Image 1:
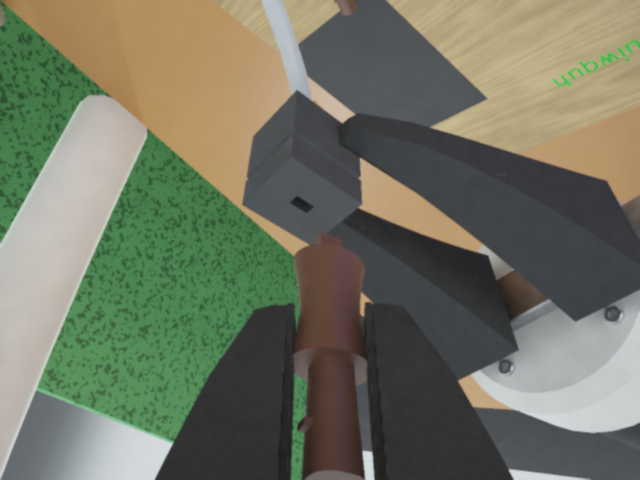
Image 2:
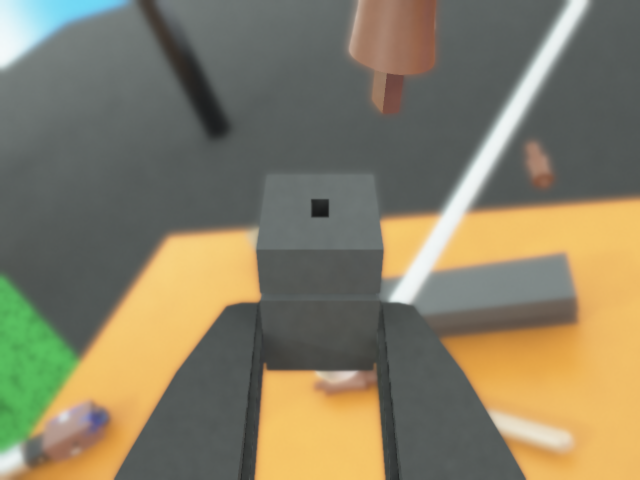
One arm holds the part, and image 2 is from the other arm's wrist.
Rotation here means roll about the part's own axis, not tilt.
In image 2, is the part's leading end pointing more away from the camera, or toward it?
away

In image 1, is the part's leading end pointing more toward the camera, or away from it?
away

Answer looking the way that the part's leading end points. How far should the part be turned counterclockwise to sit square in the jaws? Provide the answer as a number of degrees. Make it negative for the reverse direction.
27

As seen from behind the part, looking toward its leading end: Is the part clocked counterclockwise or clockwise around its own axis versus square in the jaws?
clockwise
